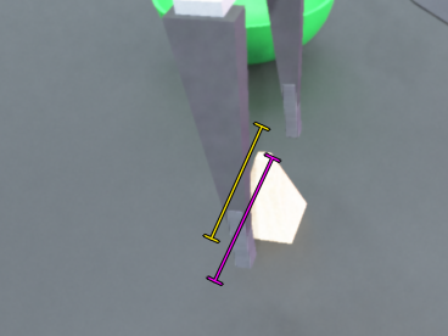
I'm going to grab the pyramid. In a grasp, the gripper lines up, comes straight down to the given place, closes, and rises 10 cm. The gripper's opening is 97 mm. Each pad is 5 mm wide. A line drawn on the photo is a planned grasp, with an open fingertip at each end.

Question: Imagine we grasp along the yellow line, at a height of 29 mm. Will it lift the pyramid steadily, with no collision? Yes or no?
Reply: No
